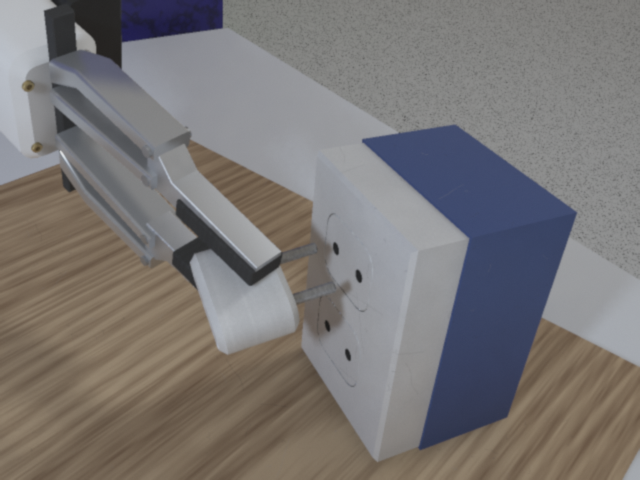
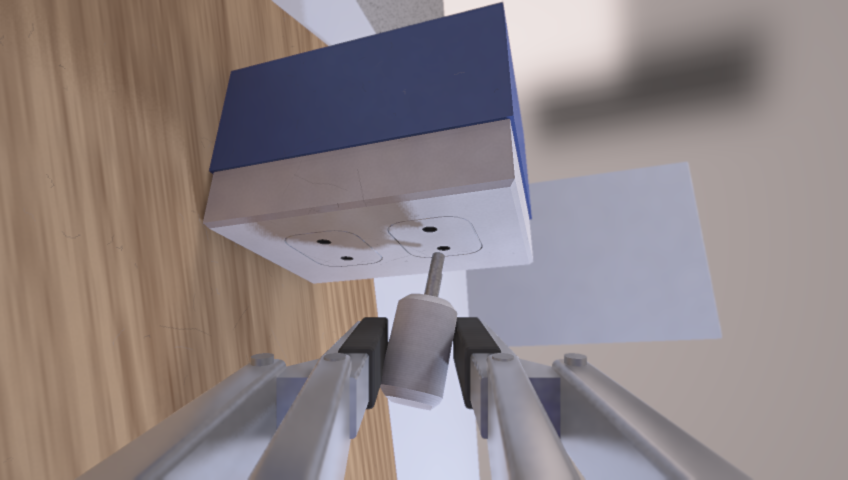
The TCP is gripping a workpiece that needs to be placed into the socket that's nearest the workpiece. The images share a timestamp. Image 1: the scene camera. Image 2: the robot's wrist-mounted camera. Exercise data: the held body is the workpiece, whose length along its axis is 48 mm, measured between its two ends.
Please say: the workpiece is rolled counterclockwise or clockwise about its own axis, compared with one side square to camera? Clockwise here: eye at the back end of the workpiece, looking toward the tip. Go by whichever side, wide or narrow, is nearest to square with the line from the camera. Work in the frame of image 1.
Counterclockwise
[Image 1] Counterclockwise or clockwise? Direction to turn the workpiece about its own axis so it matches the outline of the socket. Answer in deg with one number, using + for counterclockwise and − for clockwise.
+17
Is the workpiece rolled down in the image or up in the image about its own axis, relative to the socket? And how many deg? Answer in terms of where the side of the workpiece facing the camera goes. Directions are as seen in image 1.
17° down
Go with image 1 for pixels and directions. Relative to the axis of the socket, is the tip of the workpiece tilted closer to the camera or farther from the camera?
Closer
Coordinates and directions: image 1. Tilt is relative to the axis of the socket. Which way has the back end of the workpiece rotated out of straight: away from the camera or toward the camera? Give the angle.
Away from the camera, 10°
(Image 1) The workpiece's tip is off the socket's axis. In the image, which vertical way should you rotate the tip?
Down
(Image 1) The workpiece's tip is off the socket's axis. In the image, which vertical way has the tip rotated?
Up
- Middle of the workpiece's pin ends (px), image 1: x=325, y=266
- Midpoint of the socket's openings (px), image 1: x=347, y=262
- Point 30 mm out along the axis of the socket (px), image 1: x=276, y=278
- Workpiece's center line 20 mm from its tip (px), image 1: x=275, y=282
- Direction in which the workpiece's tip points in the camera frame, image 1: [0.93, -0.29, 0.23]
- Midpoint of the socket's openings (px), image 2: x=437, y=239
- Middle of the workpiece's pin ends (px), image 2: x=438, y=263
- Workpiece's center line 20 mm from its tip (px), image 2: x=427, y=317
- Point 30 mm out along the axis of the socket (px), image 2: x=437, y=320
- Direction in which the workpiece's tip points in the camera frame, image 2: [0.20, -0.90, 0.40]
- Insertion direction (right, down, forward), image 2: [0.01, -0.93, 0.38]
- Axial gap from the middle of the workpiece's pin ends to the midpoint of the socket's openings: 9.6 mm
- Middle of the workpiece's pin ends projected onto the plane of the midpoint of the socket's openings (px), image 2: x=437, y=239
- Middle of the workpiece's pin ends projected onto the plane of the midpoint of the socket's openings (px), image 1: x=347, y=261
